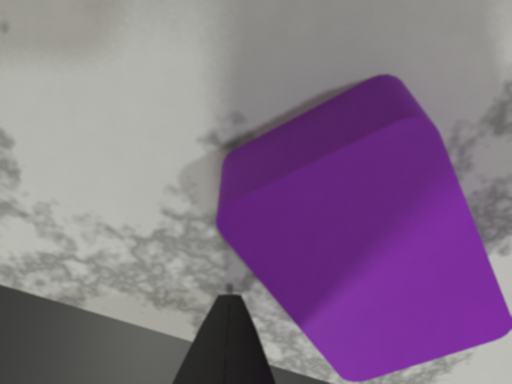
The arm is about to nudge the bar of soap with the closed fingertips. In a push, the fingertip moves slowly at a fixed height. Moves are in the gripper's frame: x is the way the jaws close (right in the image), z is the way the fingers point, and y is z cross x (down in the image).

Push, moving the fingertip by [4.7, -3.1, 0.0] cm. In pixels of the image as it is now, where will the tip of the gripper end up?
[392, 230]

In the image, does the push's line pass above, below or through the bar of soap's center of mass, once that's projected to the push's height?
Below it

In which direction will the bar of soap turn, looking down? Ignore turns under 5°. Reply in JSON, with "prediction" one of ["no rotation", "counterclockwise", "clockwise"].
{"prediction": "counterclockwise"}
